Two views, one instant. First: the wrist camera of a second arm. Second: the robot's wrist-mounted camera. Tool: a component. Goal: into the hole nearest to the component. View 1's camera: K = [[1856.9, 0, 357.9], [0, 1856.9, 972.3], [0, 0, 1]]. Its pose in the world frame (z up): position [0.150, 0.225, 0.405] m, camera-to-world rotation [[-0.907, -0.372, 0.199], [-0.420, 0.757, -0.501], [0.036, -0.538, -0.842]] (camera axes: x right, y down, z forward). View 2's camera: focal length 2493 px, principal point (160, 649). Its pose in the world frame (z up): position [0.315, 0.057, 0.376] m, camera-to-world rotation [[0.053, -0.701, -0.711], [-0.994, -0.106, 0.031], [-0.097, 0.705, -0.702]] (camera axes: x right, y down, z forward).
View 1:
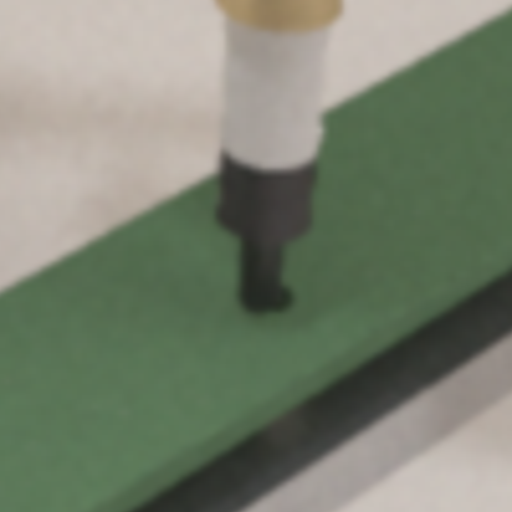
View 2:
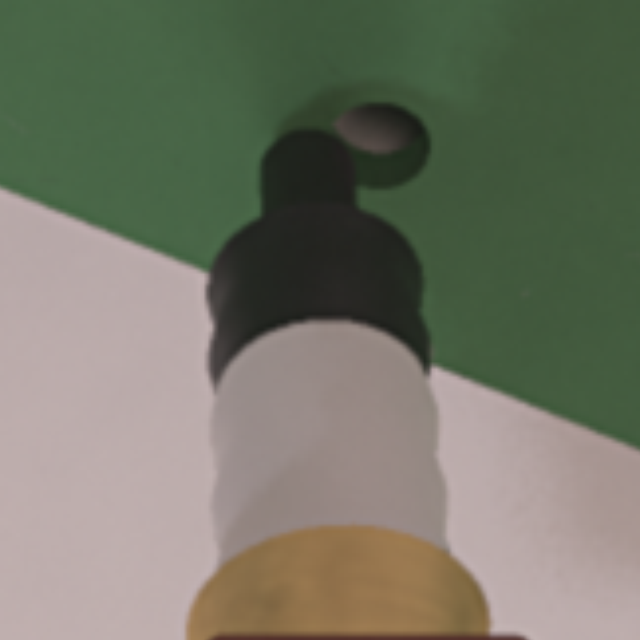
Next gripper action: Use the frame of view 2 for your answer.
Tilt the component's back end 5.6° left, pivoting on its tip. Shift the component 4.0 mm right. Then push it straight in.
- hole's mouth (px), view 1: (272, 298)
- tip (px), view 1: (258, 303)
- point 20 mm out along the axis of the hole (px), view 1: (271, 150)
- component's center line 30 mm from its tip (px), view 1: (274, 58)
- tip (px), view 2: (306, 160)
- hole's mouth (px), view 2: (378, 146)
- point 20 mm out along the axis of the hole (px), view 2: (364, 369)
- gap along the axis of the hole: 1.9 mm
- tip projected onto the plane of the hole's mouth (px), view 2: (308, 141)
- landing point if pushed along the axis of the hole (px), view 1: (258, 317)
